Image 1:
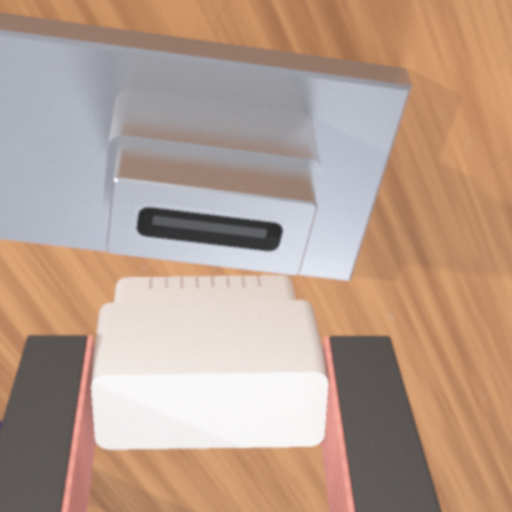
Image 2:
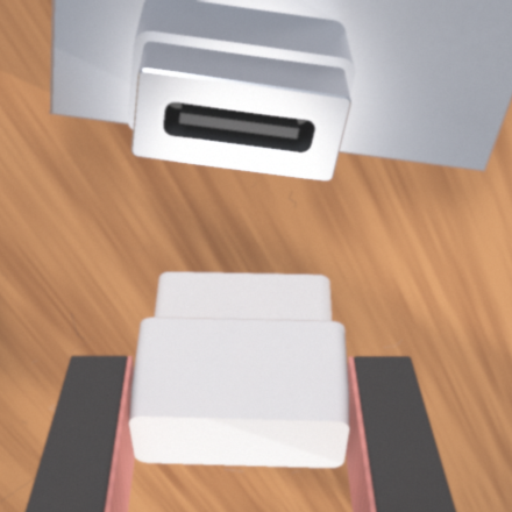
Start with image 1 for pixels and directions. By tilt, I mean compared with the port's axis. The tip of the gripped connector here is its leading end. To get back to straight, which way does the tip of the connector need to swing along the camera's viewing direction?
Toward the camera
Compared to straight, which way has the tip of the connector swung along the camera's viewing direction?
Away from the camera
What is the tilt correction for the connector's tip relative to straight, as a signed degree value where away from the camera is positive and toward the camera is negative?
-9°
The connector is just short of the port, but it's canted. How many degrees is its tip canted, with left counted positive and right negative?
+2°
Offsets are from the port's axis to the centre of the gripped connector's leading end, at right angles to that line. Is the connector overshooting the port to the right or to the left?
left
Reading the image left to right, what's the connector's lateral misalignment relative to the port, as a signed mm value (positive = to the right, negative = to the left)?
-1 mm
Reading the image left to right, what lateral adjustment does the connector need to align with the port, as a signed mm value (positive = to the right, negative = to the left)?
+1 mm
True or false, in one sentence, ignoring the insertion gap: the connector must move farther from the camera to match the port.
True, it must move farther from the camera.
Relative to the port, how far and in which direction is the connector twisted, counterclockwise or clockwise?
It's twisted 9° counterclockwise.
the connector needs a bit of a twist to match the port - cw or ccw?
cw
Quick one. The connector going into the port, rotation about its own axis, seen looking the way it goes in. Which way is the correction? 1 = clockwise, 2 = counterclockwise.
1
